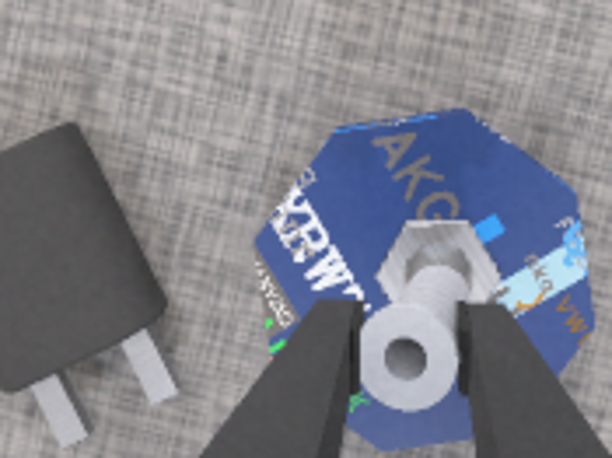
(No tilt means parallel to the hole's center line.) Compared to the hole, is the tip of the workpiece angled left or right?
Right.
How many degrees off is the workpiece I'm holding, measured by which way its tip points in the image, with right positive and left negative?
10°
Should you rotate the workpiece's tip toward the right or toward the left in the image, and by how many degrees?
Toward the left, 10°
